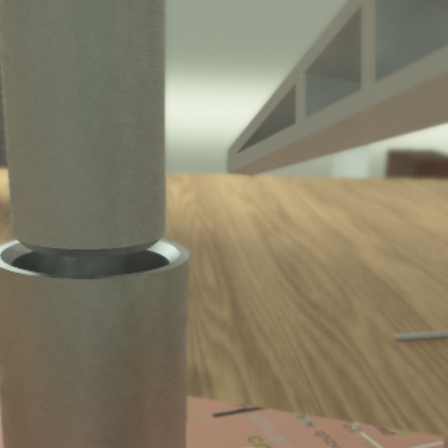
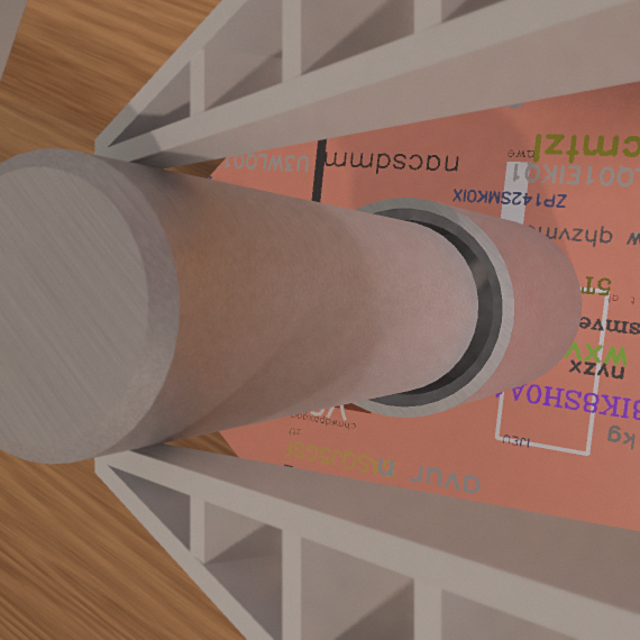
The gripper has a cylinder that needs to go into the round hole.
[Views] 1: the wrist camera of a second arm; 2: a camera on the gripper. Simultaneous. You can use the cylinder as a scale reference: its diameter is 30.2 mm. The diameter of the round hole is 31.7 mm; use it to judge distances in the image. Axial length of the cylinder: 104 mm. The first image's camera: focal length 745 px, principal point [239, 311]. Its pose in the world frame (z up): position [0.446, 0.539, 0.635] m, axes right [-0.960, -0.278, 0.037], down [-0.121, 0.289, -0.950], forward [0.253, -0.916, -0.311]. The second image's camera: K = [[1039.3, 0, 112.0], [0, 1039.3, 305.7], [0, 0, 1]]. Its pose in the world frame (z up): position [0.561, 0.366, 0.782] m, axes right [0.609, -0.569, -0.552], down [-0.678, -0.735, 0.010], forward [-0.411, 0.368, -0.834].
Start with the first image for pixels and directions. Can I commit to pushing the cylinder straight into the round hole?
Yes. It's lined up and straight, so push it straight in.
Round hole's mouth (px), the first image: [91, 252]
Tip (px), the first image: [90, 241]
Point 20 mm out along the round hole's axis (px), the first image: [89, 153]
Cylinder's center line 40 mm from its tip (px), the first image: [83, 30]
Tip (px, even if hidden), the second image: [393, 306]
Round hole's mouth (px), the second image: [399, 307]
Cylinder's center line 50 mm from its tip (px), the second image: [274, 306]
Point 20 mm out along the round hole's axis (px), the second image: [360, 308]
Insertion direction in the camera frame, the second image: [0.55, -0.01, 0.83]
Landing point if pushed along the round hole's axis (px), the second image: [398, 306]
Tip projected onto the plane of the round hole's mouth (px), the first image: [90, 253]

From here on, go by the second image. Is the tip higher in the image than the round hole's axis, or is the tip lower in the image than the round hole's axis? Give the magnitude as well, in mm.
0 mm
